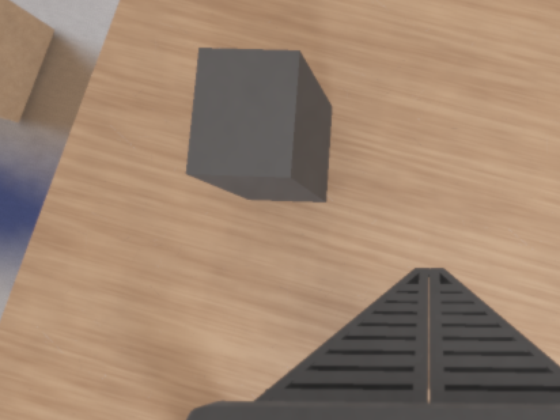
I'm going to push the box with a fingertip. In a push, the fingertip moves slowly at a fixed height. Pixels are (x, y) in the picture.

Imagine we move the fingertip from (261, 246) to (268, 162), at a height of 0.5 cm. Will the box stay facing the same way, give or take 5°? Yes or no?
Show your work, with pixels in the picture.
In the picture, it goes mostly up.
The center of mass is at (270, 135). Projected to the push's height, it's at (289, 151).
The push's line passes left of the center of mass.
Pushing up, left of the center of mass, turns it clockwise.
Answer: No
